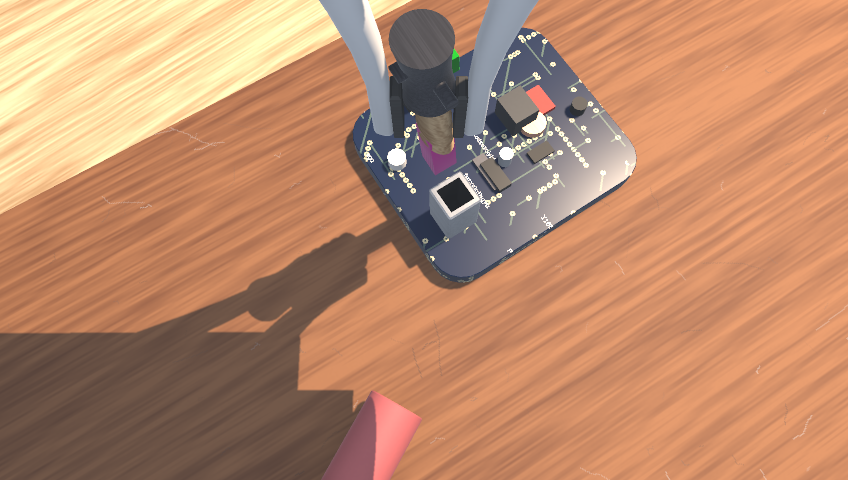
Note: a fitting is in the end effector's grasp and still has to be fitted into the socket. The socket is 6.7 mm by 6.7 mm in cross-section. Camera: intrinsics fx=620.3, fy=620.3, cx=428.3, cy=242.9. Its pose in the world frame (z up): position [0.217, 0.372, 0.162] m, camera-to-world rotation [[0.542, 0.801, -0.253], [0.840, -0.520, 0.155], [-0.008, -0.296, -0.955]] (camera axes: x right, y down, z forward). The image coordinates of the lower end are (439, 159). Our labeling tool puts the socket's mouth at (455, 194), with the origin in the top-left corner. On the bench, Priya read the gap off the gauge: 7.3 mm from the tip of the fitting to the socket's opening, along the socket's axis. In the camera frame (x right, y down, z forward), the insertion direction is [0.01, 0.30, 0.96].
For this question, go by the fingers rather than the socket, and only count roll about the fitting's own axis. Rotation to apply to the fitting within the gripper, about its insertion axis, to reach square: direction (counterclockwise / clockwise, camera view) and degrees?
clockwise, 31°

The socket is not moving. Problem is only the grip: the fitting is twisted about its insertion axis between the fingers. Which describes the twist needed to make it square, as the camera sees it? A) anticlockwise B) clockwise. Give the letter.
B

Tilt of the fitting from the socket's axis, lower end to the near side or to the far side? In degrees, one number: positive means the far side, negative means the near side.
3

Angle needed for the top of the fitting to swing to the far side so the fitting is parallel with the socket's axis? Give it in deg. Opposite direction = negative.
3

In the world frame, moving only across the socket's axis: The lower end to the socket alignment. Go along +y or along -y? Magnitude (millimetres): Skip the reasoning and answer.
0.1 mm +y

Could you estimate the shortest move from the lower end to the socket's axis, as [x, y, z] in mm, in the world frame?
[7.0, 0.1, 0.0]

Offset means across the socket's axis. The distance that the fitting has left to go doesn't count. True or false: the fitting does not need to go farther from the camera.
True

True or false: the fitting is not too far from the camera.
False

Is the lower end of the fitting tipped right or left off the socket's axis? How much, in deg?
4 degrees right

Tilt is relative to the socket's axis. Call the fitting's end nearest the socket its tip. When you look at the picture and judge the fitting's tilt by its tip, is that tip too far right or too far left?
The tip is too far right.

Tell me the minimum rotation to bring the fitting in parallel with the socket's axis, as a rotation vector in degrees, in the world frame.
[-4, 0, 0]

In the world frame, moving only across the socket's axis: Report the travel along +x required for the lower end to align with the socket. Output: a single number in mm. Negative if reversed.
7.0

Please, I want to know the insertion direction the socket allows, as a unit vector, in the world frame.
[0.00, 0.00, -1.00]
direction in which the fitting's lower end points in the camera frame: [0.07, 0.26, 0.96]
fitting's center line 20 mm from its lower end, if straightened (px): (440, 118)
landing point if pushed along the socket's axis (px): (439, 172)
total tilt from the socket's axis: 4 degrees
